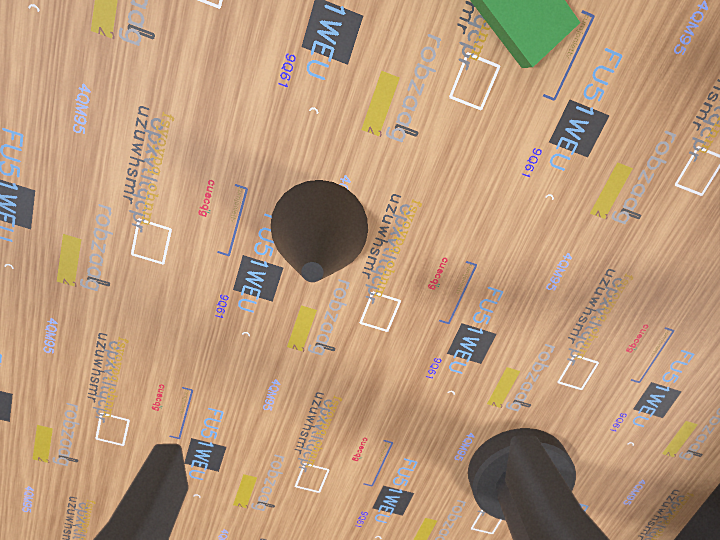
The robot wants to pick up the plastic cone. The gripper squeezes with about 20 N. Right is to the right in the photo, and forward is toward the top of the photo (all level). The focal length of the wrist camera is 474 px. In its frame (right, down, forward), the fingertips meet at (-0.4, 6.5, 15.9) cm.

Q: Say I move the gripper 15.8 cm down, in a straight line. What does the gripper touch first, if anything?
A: Nothing

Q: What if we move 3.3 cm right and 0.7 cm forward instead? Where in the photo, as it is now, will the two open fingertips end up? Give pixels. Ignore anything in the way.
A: (284, 449) and (608, 442)
